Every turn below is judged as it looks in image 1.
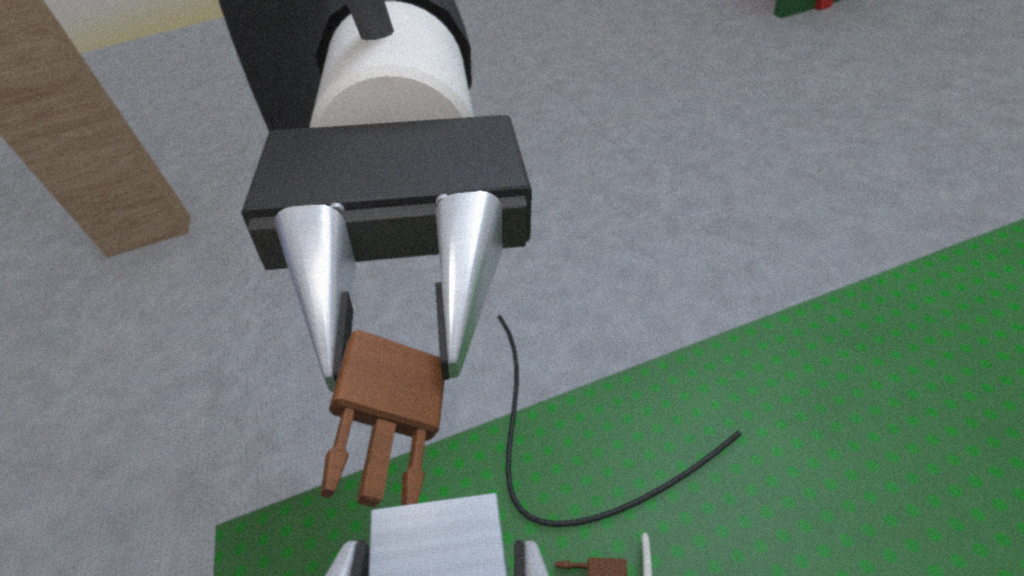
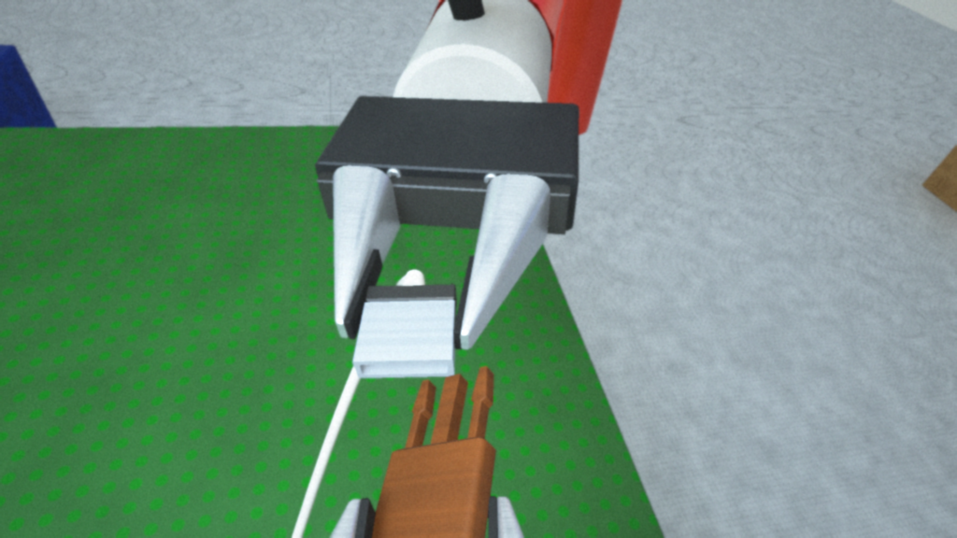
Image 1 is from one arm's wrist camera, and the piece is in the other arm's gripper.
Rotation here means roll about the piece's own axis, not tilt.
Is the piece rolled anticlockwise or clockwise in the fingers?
clockwise
